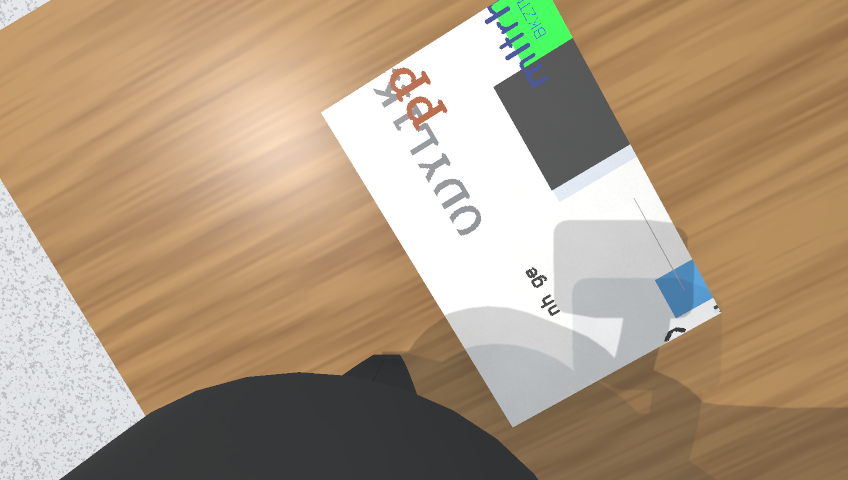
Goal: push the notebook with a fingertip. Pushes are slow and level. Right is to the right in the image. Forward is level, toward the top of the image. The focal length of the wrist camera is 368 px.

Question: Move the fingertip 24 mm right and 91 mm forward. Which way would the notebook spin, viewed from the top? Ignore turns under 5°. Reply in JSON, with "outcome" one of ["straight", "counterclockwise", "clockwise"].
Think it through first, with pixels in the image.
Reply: The push goes from (387, 363) to (449, 126).
In the image, it goes mostly up.
The center of mass is at (520, 214).
The push's line passes left of the center of mass.
Pushing up, left of the center of mass, turns it clockwise.
Answer: {"outcome": "clockwise"}
